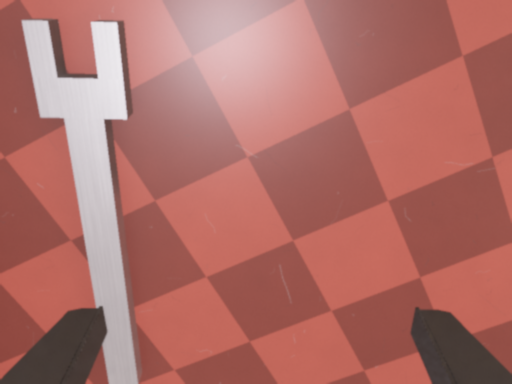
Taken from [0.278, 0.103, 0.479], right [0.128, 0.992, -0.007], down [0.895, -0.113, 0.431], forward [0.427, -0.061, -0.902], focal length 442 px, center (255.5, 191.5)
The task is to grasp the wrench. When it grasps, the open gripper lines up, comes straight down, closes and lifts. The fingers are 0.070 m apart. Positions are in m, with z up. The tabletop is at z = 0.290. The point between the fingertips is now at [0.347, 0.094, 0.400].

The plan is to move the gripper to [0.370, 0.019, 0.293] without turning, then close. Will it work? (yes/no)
yes
